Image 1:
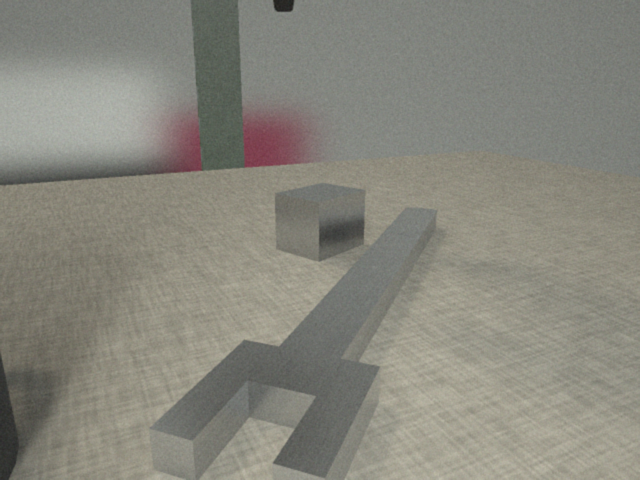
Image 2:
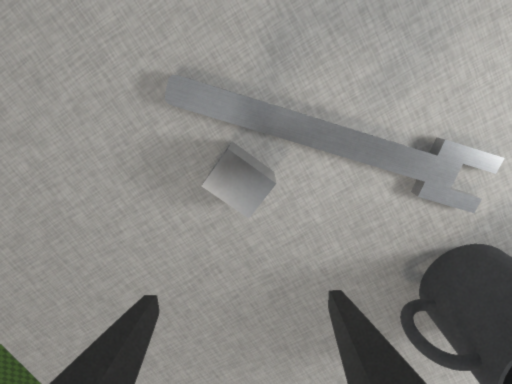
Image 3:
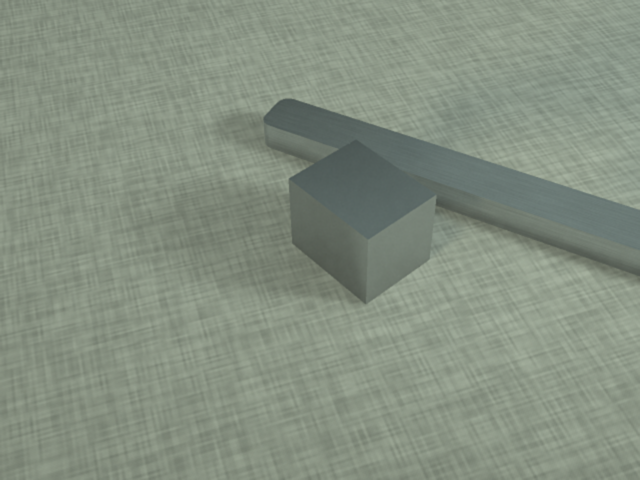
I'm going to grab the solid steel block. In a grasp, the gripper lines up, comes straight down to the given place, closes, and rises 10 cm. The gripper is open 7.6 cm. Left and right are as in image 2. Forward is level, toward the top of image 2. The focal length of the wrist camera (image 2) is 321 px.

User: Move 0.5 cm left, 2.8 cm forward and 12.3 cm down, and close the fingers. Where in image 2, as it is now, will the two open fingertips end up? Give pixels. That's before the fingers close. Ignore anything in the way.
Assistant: (194, 173) and (291, 170)

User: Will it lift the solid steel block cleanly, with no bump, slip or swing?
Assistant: Yes
